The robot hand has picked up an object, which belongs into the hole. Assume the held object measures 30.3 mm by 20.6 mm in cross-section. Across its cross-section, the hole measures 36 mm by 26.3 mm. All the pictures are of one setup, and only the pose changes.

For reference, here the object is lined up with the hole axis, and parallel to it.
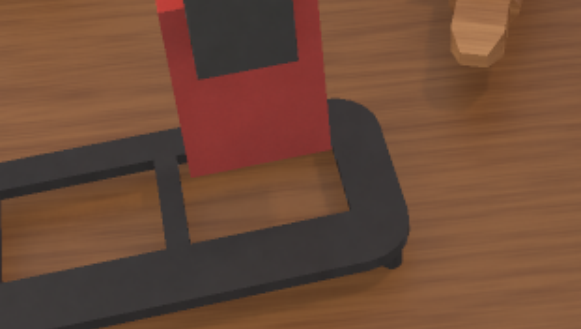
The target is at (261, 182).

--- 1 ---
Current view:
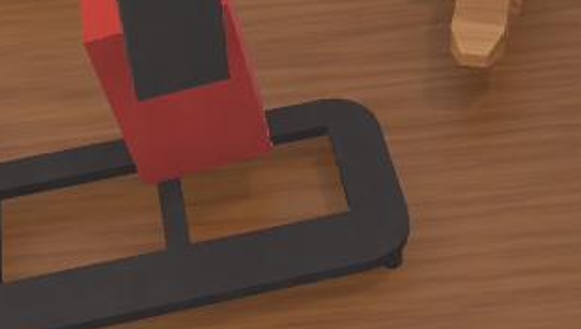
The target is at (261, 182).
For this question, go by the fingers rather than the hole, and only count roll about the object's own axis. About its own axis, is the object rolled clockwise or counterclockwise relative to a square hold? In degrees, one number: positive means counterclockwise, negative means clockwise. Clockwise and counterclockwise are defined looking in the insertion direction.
-7
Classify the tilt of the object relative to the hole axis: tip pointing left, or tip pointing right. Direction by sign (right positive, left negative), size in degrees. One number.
6
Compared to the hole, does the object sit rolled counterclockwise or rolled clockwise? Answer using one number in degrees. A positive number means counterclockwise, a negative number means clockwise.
-1
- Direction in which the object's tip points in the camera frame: [0.17, 0.73, 0.67]

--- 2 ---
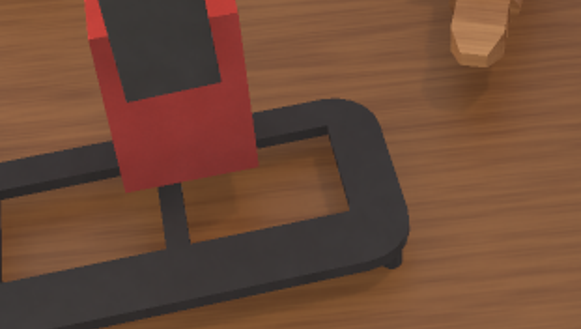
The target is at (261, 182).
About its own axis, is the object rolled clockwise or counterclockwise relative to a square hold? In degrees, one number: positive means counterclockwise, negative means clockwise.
0
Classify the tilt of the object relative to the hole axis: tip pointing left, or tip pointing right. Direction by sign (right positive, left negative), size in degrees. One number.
0
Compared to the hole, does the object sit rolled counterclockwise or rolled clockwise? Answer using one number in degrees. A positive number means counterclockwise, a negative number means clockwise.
0
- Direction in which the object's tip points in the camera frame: [0.05, 0.76, 0.65]

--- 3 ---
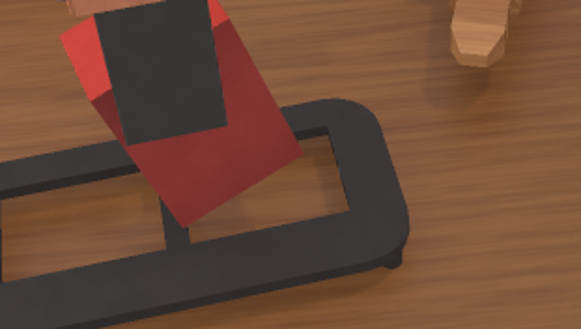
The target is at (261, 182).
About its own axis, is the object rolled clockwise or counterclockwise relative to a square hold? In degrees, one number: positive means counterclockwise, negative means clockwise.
14
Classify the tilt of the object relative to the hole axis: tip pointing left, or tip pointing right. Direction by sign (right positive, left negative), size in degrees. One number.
14
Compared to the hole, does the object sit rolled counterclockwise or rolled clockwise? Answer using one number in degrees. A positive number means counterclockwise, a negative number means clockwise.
14
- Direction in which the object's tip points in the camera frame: [0.29, 0.64, 0.71]

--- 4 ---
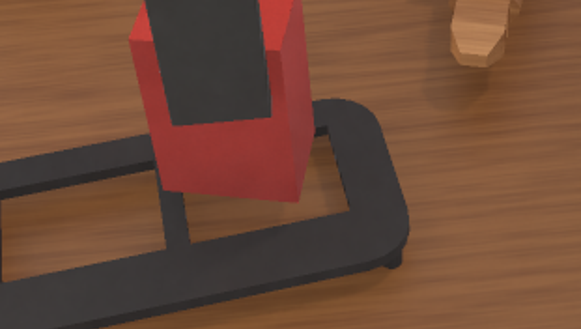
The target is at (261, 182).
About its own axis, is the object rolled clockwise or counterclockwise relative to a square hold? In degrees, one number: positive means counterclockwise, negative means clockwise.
-13
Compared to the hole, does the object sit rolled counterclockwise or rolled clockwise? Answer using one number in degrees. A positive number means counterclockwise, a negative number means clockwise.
-21
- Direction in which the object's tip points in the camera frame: [0.06, 0.74, 0.67]
